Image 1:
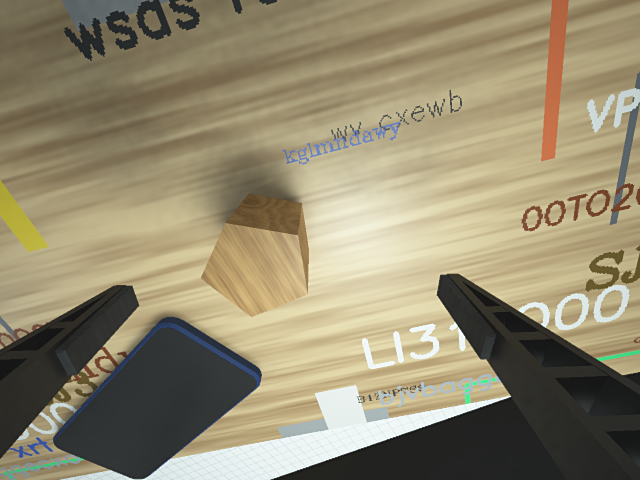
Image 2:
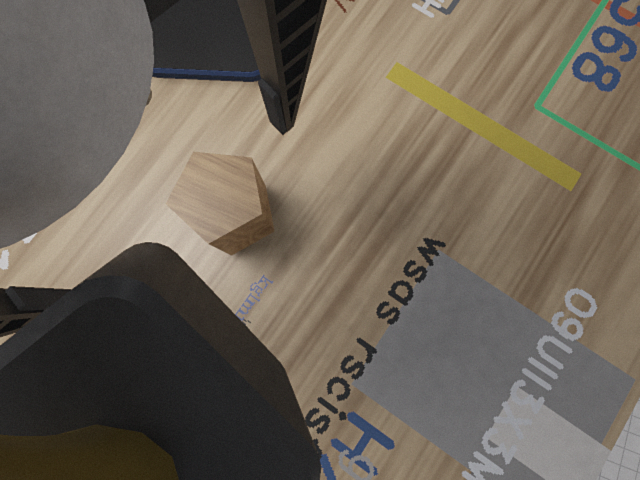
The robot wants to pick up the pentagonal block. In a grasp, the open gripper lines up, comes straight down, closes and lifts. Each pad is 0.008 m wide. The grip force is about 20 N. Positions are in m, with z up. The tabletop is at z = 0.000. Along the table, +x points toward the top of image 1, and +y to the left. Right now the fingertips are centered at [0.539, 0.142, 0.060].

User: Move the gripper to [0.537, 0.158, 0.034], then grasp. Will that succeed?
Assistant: Yes.

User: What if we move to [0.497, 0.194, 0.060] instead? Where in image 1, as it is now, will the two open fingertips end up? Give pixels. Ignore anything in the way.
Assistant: [28, 387] and [285, 377]

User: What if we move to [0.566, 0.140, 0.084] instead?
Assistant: [41, 254] and [517, 238]
